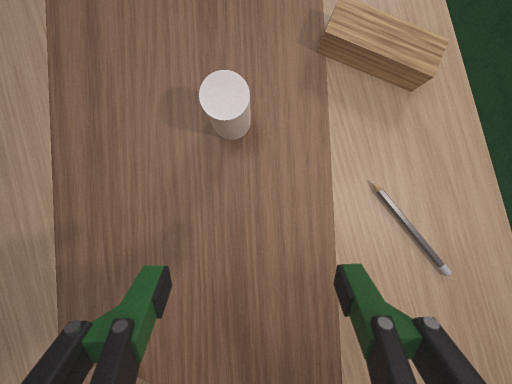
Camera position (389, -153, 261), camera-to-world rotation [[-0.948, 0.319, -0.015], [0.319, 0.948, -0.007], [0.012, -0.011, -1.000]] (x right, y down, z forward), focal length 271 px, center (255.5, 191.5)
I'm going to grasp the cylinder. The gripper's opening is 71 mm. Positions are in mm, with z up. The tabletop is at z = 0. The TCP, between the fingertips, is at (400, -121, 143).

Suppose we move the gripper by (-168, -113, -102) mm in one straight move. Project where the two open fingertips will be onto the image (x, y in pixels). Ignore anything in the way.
(360, 41) and (446, 41)

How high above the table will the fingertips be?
42 mm

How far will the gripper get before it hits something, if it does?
All the way
